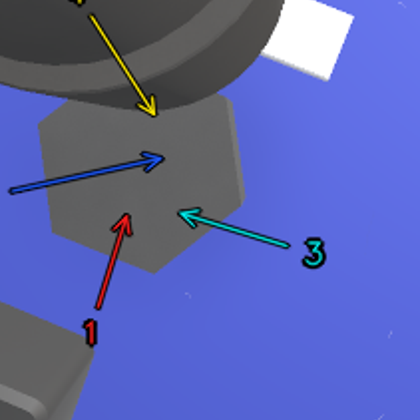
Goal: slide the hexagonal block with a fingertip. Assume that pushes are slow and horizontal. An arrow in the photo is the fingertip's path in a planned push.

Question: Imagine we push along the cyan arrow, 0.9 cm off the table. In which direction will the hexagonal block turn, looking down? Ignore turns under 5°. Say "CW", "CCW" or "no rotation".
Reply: CW
